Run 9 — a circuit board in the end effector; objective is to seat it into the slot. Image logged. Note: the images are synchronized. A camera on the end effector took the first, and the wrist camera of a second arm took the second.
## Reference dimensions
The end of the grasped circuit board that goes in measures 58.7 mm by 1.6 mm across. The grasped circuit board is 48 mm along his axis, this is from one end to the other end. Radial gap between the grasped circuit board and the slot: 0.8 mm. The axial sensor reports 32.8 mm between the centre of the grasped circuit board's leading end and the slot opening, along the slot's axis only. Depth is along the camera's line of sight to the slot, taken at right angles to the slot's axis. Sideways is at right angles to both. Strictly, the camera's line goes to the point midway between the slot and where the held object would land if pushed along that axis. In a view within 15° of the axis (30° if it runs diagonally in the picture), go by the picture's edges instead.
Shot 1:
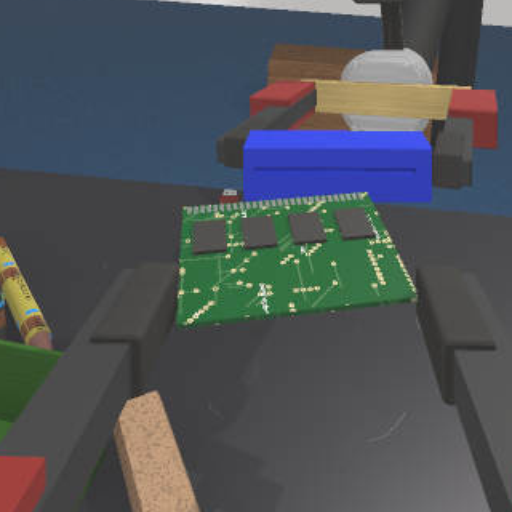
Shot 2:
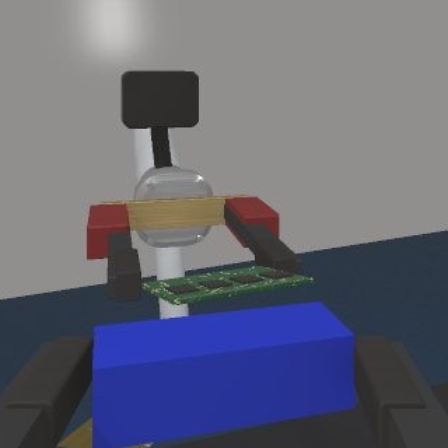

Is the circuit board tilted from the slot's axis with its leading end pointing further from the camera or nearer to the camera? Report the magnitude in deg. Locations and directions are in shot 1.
10 deg nearer

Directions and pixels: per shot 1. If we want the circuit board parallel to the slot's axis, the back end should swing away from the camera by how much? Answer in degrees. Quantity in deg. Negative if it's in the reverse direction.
-10

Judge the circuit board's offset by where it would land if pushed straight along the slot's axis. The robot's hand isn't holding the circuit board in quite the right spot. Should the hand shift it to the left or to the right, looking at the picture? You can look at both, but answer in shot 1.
It should shift it to the right.

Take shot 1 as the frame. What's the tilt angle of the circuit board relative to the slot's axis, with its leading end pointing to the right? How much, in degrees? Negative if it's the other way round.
-12

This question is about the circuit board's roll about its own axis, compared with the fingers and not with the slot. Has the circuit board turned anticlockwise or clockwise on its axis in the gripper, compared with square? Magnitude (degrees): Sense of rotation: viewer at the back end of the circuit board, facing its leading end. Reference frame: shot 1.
1 deg clockwise

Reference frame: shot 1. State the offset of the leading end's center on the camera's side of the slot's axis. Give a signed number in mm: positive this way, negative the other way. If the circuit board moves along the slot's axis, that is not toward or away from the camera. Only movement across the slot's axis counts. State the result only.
0.3
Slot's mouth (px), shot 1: (334, 171)
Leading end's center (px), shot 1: (277, 201)
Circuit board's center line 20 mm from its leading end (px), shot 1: (285, 240)
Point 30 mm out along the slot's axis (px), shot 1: (336, 202)
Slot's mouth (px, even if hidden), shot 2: (216, 341)
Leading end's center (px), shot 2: (248, 291)
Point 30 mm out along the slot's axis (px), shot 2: (200, 303)
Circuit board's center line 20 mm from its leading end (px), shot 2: (227, 283)
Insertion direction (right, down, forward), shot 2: [0.26, 0.00, -0.97]
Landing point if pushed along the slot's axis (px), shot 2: (275, 329)
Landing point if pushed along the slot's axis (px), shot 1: (283, 167)
